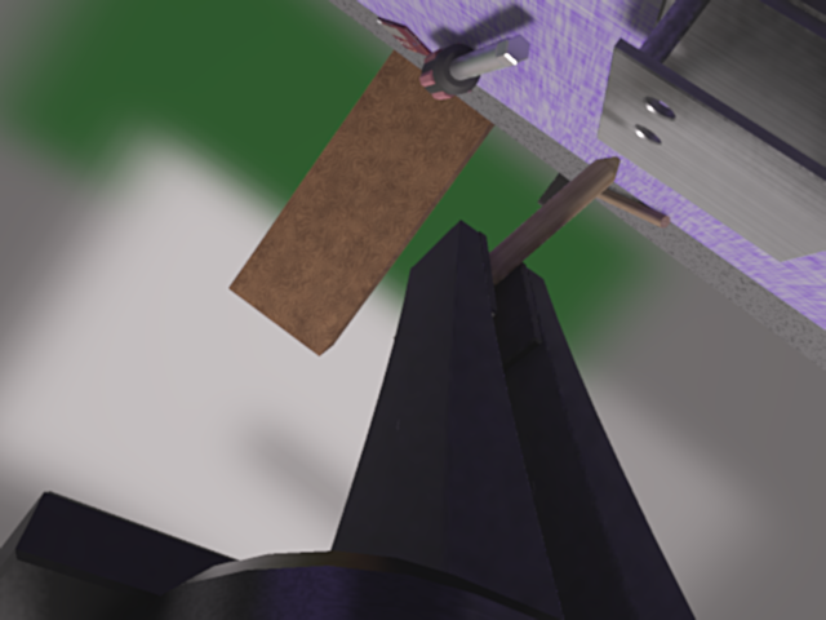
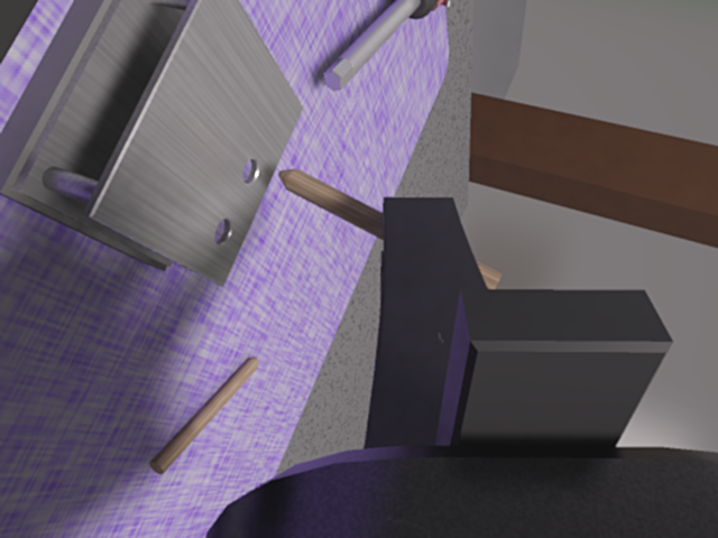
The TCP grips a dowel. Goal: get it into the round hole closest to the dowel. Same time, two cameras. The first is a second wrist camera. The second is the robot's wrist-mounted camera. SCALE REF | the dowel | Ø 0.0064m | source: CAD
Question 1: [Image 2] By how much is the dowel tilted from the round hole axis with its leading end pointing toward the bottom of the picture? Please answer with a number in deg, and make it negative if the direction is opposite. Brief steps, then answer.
Leading end at (279, 173)
50 mm back along its center line: (446, 259)
If it were straight, that would be at (457, 225)
The difference has a component of 36.4 px toward the bottom of the picture
At about 4.05 px/mm, that's 36.4 / 4.05 = 9.0 mm
Its back end leans asin(9.0 / 50) = 10° that way, so its leading end points toward the top of the picture
Answer: -10
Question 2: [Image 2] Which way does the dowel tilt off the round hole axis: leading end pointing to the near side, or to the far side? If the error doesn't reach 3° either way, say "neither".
near side
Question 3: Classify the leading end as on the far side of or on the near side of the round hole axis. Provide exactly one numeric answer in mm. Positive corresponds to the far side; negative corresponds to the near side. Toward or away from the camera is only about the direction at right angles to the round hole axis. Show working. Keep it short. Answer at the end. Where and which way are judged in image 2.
Image 2: leading end at (279, 173), round hole at (250, 171)
Image 1: leading end at (618, 158), round hole at (647, 134)
Let g be the gap along the axis, d the offset away from image 2's camera, and s the offset downward in image 2
s ≈ -1.8 mm
In image 2 it looks 7.3 mm out along the axis: 0.86 g + 0.52 d = 7.3
In image 1 it looks -1.9 mm across the axis (right is positive): -0.93 d - 0.36 s = -1.9
Solving: g = 6.8 mm, d = 2.7 mm
Answer: 2.7
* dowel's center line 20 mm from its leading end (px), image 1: (549, 218)
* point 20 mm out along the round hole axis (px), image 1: (589, 210)
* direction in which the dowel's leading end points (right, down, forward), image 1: [0.75, -0.66, -0.03]
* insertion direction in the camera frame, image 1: [0.59, -0.80, -0.13]
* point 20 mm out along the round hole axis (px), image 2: (316, 191)
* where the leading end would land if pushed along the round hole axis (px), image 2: (257, 166)
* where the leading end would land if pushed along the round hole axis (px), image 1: (638, 132)
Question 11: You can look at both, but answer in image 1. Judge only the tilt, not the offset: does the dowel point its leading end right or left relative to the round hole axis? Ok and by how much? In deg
right, 11°
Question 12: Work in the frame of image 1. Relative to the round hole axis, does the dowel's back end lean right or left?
left
